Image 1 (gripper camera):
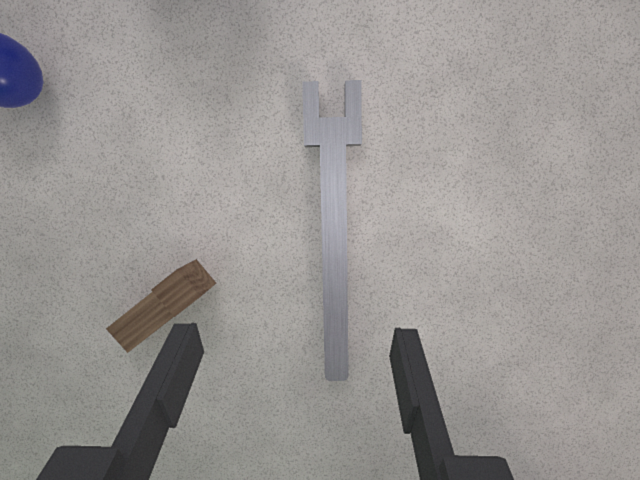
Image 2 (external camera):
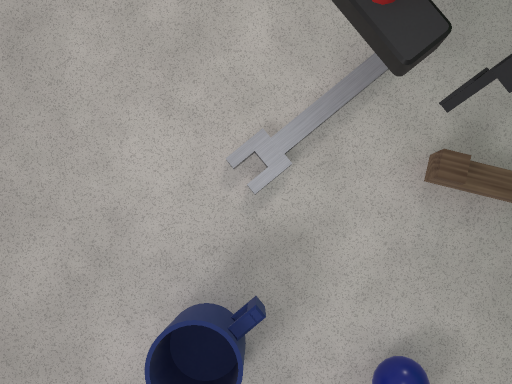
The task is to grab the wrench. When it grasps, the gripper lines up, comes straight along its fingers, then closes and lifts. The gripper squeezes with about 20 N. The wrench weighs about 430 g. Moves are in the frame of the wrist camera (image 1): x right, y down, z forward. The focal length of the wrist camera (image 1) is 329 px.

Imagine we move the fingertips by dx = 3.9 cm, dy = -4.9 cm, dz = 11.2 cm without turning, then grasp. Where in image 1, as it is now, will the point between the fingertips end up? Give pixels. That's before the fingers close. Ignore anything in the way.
(358, 229)

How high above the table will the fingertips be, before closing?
1.0 cm

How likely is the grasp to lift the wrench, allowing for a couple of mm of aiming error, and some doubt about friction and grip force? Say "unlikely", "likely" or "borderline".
likely

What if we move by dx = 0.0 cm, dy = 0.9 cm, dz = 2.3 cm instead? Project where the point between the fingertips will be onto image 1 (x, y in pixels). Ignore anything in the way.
(299, 344)

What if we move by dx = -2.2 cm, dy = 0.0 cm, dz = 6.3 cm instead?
(267, 308)
